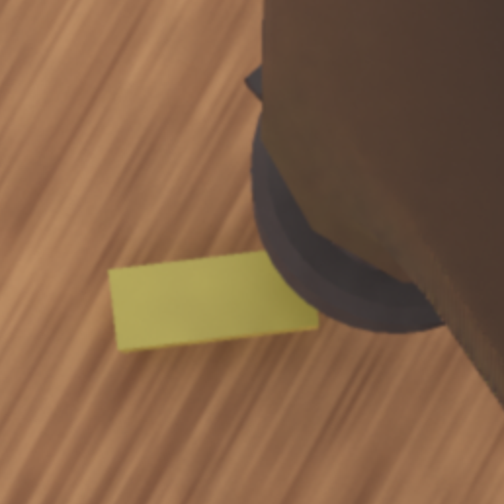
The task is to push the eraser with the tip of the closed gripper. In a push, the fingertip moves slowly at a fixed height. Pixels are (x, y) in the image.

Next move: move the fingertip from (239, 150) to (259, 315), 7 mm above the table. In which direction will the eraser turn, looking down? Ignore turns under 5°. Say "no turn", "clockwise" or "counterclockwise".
clockwise
